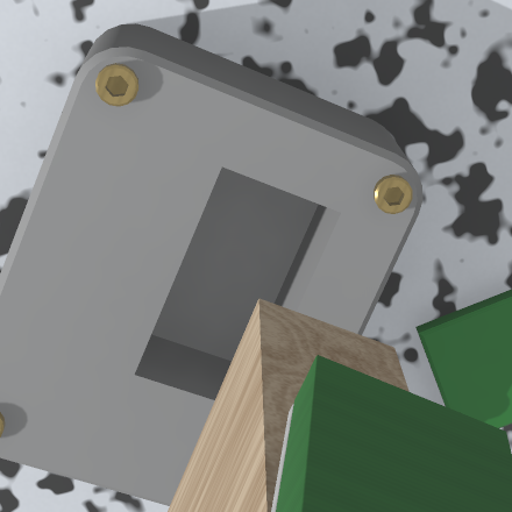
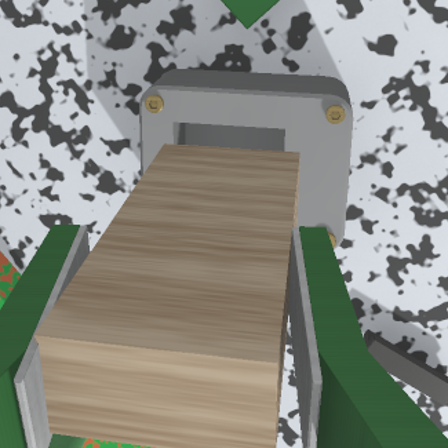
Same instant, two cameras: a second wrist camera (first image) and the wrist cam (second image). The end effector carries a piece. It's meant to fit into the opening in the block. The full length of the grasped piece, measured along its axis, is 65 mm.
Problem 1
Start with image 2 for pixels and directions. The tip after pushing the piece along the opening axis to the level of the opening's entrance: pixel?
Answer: (246, 136)
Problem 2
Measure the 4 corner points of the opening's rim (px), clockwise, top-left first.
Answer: (173, 122), (285, 128), (282, 185), (173, 177)
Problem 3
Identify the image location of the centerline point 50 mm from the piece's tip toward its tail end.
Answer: (182, 321)
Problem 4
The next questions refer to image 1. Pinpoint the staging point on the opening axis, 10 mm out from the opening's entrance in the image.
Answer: (239, 320)
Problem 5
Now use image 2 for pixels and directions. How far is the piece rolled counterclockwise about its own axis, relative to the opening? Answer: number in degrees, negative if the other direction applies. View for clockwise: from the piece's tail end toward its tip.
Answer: 0
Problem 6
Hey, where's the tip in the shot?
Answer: (231, 180)
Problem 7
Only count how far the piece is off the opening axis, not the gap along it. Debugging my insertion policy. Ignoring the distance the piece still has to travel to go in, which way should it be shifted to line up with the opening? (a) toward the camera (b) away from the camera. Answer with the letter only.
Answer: b
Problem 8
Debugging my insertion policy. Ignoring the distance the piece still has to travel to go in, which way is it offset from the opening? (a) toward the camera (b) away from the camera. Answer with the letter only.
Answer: a
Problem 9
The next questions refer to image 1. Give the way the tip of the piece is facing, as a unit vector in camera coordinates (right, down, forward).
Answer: [-0.14, -0.29, 0.95]
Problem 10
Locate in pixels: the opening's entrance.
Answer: (237, 294)
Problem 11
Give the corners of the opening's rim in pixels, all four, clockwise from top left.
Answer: (222, 166), (341, 212), (251, 412), (134, 374)
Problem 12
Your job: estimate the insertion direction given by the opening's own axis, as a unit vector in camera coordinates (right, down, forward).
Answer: [-0.18, -0.32, 0.93]
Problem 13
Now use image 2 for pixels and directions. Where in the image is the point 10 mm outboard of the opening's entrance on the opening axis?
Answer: (223, 166)
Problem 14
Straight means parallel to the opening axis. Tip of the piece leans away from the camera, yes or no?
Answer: No
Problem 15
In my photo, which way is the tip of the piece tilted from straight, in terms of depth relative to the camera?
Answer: Toward the camera
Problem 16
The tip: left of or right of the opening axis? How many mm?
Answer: Right, 3 mm
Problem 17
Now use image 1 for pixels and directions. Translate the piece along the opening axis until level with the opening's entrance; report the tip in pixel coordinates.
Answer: (260, 339)
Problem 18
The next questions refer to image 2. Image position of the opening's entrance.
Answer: (228, 153)
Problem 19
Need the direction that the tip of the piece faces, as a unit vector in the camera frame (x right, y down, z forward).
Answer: [0.14, -0.30, 0.94]
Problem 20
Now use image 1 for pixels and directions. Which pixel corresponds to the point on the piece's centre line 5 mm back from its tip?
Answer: (276, 460)
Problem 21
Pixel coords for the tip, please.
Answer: (274, 441)
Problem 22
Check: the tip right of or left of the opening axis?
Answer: Right
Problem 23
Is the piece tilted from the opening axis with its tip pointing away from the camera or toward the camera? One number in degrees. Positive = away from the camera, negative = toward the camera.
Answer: 2
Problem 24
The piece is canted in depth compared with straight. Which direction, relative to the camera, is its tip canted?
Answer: Away from the camera
